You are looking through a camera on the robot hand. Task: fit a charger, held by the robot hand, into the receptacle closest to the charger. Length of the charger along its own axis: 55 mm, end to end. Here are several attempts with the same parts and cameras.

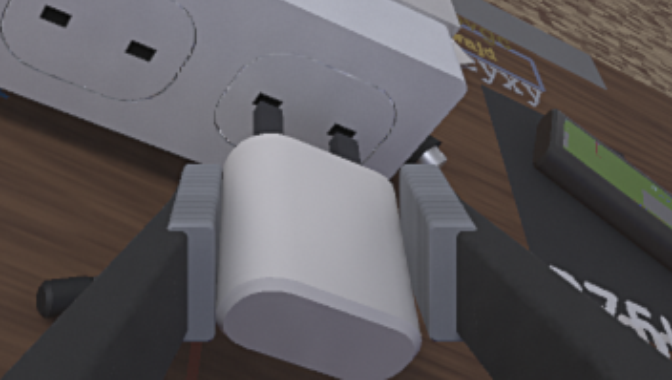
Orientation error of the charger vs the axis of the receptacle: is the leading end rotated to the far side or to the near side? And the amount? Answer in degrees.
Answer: 0.1° to the far side

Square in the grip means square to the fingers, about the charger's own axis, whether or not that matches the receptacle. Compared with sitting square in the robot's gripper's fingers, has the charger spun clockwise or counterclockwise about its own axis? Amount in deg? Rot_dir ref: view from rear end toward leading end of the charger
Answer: 28.7° clockwise

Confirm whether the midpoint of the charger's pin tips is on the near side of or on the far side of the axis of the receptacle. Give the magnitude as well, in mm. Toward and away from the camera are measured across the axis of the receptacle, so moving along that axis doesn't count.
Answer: 0 mm
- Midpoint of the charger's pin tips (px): [305, 124]
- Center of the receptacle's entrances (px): [305, 118]
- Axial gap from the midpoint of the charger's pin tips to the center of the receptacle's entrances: 2 mm

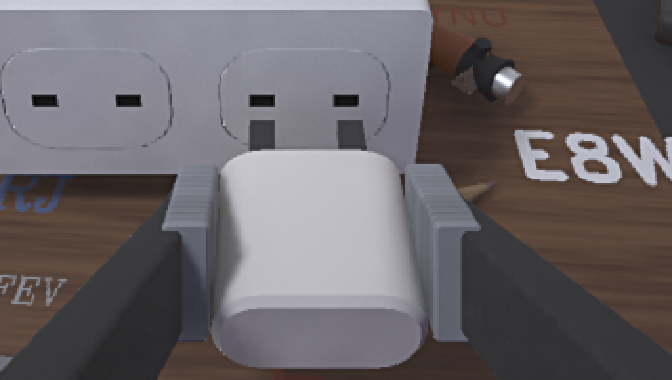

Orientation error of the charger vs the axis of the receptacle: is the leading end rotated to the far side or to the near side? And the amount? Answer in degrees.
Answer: 0.0°

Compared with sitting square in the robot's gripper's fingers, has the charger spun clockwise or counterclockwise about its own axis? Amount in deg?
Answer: 0.0°

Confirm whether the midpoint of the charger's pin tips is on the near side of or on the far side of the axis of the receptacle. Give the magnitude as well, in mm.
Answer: 0 mm
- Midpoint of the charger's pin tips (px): [305, 124]
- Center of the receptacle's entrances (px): [304, 100]
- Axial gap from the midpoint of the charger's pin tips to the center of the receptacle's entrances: 9 mm

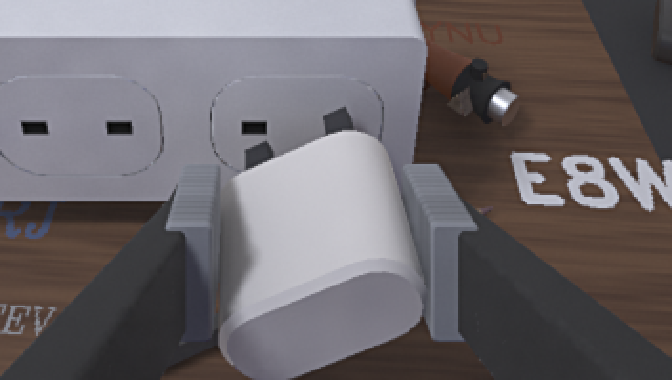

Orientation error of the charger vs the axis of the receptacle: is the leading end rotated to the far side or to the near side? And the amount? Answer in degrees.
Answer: 5.5° to the far side

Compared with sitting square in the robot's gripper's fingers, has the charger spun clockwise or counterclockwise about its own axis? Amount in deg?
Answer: 26.9° counterclockwise

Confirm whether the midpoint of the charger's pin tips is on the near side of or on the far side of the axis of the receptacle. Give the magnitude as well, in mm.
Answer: 2 mm to the near side
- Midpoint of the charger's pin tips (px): [297, 132]
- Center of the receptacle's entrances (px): [296, 127]
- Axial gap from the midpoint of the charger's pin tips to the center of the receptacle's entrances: 4 mm

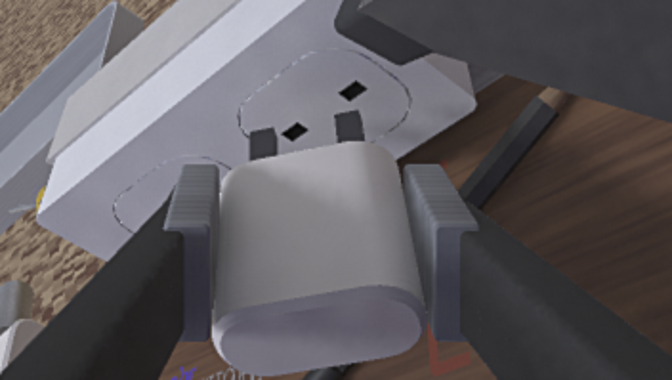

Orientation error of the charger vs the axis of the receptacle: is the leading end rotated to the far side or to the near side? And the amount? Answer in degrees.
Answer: 3.2° to the far side

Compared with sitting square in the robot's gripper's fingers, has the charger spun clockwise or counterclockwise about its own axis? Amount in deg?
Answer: 15.7° counterclockwise

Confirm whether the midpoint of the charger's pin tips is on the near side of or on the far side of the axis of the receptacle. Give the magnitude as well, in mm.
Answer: 5 mm to the near side
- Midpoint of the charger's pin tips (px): [305, 124]
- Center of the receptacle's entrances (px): [323, 112]
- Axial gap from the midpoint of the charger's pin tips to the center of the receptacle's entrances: 9 mm
